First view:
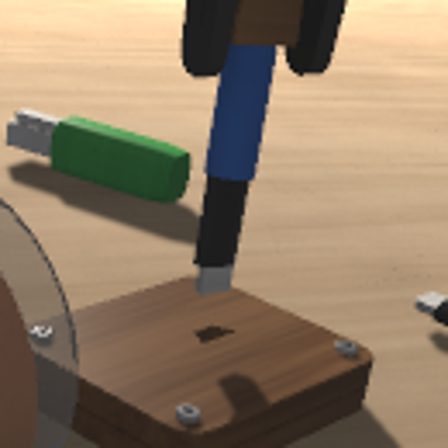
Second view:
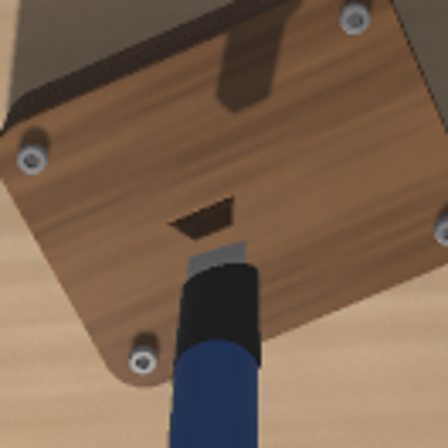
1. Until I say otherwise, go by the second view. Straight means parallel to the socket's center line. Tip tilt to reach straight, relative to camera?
5.0° away from the camera.
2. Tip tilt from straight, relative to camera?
5.0° toward the camera.
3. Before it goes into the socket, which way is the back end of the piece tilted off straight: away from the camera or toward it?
The back end is tilted 5.0° away from the camera.
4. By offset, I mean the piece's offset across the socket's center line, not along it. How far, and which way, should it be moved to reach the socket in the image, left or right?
1.7 mm left
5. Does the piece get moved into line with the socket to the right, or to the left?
left
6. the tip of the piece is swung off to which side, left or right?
right
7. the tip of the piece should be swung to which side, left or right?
left
